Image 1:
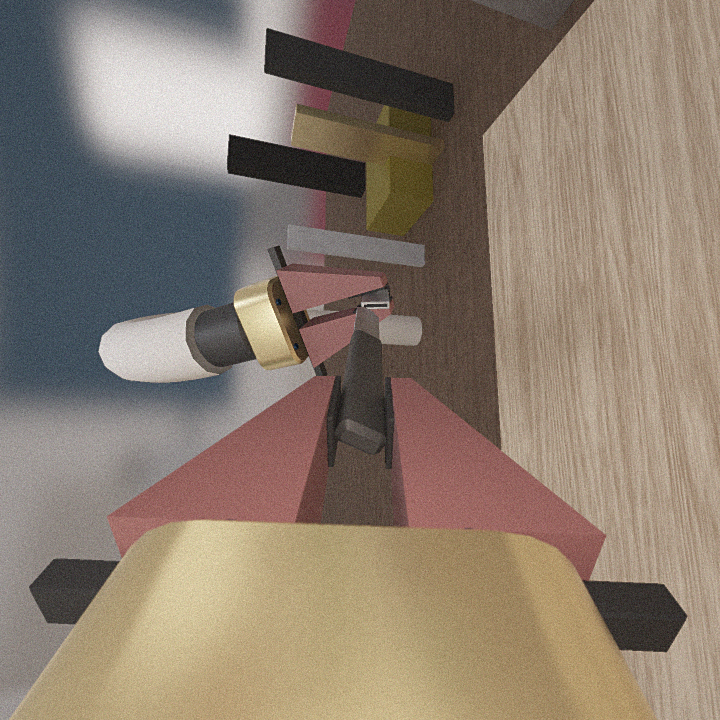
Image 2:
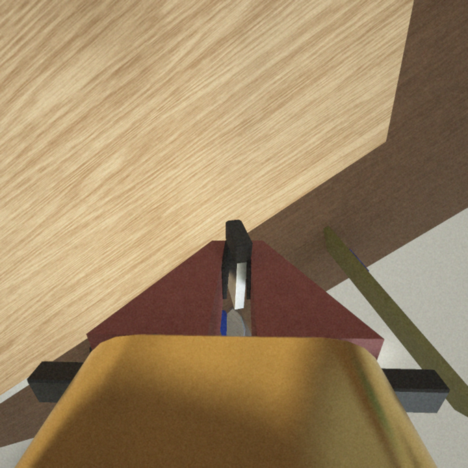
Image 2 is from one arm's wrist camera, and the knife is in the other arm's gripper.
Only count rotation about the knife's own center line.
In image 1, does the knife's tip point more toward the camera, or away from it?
Away
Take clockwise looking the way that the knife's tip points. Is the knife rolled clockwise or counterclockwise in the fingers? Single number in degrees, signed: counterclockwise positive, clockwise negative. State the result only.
-26.4
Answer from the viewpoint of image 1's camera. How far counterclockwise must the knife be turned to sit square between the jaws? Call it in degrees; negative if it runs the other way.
+26.4
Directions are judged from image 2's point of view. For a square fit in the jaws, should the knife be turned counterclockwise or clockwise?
Clockwise
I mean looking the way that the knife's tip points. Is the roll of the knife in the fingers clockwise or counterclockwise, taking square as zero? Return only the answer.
Clockwise
